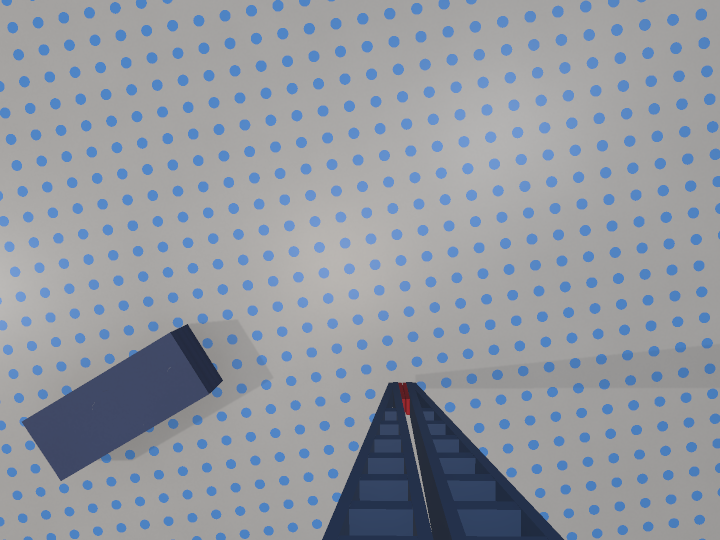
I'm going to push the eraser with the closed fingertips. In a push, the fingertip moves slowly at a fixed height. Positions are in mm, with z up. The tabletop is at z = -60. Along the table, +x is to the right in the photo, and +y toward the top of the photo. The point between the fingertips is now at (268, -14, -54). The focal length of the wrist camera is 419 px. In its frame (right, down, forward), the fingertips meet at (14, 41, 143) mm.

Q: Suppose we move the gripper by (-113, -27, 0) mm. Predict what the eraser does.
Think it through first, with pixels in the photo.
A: The push goes from (402, 389) to (80, 461).
In the photo, it goes mostly left.
The center of mass is at (126, 400).
The push's line passes below the center of mass.
Pushing left, below the center of mass, turns it clockwise.
Answer: It slides, and turns clockwise by about 10° (seen from above).

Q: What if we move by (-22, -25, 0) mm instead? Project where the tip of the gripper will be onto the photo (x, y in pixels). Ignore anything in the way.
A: (337, 459)
